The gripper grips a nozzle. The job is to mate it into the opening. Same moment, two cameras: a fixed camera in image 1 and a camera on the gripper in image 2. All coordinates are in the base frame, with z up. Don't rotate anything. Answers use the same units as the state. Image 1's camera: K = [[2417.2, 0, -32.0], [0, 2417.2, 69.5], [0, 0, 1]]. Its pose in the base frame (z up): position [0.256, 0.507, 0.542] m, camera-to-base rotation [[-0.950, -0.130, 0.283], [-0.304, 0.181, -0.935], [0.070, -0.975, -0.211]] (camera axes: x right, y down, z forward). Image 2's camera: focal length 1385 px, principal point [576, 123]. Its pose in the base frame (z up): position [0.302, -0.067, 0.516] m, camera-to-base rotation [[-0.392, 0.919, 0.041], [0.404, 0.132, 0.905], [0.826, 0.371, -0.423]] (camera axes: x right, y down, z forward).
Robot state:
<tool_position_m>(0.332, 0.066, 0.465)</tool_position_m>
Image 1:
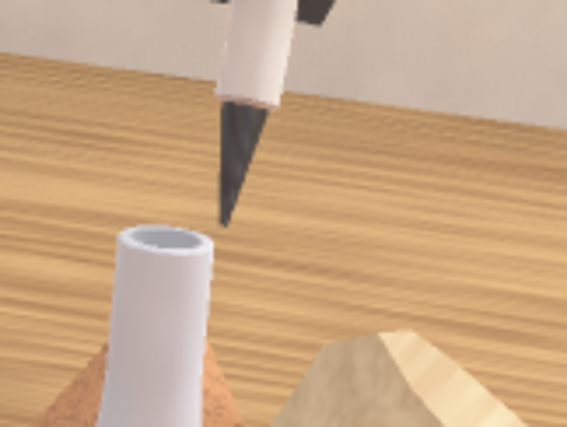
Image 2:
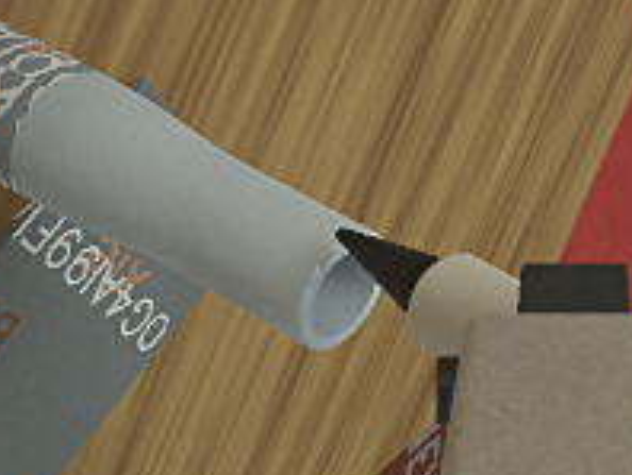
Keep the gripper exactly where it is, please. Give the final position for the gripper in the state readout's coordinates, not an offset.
(0.332, 0.066, 0.465)
